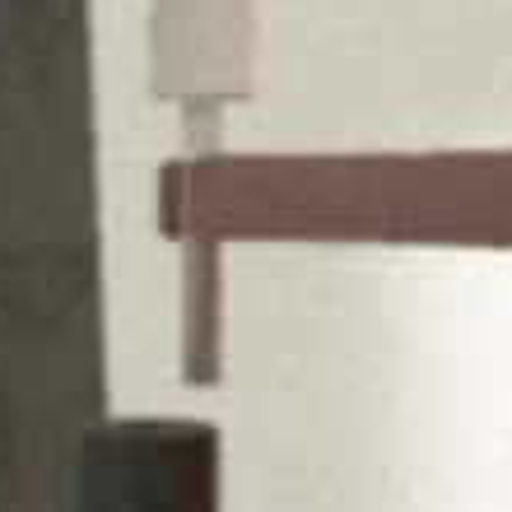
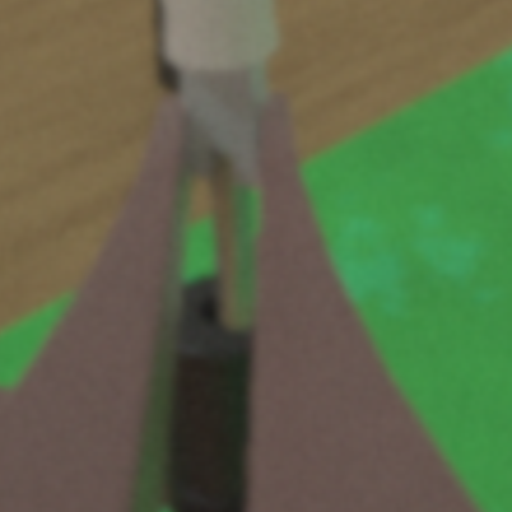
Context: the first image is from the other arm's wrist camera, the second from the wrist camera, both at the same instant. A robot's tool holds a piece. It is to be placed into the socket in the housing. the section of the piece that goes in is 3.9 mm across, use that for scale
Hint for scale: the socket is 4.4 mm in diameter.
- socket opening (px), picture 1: [148, 424]
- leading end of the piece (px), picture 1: [201, 385]
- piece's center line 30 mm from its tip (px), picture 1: [201, 66]
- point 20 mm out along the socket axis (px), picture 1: [149, 203]
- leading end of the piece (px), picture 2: [239, 316]
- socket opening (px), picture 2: [220, 309]
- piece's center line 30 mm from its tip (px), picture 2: [219, 14]
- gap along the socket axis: 3 mm
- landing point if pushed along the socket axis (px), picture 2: [241, 346]
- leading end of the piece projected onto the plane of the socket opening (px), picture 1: [201, 419]
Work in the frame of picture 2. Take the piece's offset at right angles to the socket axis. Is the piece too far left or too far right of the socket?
right
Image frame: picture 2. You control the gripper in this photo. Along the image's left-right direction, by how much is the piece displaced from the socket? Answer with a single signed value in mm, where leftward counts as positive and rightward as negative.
-2 mm
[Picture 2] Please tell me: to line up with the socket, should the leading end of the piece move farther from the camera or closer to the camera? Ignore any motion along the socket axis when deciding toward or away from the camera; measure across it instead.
farther
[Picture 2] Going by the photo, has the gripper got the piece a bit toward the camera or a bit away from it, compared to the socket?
A bit toward the camera, 6 mm.
